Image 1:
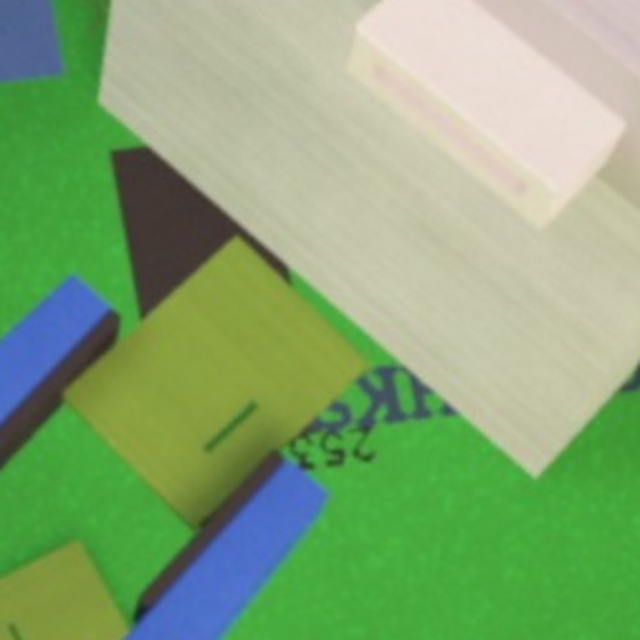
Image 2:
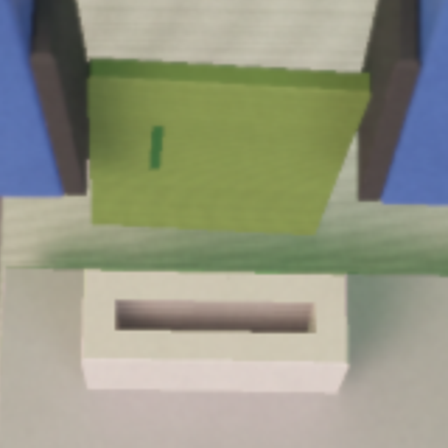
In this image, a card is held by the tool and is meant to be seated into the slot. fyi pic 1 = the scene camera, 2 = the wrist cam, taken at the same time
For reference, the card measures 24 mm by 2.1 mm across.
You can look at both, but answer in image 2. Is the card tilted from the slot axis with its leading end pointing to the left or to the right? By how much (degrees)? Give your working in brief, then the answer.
Leading end at [203, 221]
30 mm back along its center line: [228, 86]
If it were straight, that would be at [210, 88]
The difference has a component of 18.5 px to the right
At about 11.64 px/mm, that's 18.5 / 11.64 = 1.6 mm
Its back end leans asin(1.6 / 30) = 3° that way, so its leading end points to the left
Answer: Left, 3°
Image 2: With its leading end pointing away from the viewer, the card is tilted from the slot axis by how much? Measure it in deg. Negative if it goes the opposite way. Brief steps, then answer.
Leading end at [203, 221]
30 mm back along its center line: [228, 86]
If it were straight, that would be at [210, 88]
The difference has a component of 4.2 px away from the viewer
At about 10.62 px/mm, that's 4.2 / 10.62 = 0.4 mm
Its back end leans asin(0.4 / 30) = 1° that way, so its leading end points toward the viewer
Answer: -1
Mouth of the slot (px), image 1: [447, 128]
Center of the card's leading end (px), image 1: [302, 300]
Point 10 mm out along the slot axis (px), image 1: [399, 178]
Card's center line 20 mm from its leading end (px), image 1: [193, 401]
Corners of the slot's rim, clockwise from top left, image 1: [375, 60], [527, 185], [521, 198], [370, 74]
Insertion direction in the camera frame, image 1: [0.70, -0.65, 0.29]
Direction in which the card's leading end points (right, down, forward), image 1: [0.74, -0.62, 0.26]
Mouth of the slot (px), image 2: [215, 316]
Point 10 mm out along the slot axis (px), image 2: [217, 290]
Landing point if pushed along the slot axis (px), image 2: [199, 314]
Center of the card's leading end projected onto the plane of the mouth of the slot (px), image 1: [459, 139]
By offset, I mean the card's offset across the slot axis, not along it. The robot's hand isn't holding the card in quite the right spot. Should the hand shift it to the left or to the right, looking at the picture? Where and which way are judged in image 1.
It should shift it to the left.
